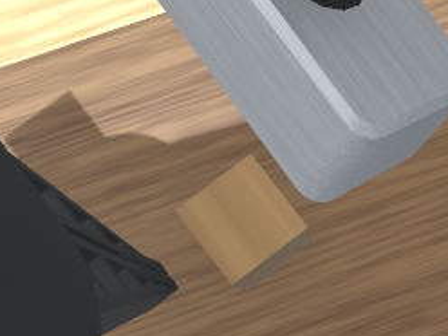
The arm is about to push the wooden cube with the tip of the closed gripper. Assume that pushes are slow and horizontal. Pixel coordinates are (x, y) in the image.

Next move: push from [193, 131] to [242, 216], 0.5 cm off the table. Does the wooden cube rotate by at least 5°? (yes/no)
no

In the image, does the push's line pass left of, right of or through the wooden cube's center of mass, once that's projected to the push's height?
Through it

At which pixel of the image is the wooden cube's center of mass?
[248, 227]

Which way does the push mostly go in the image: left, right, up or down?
down
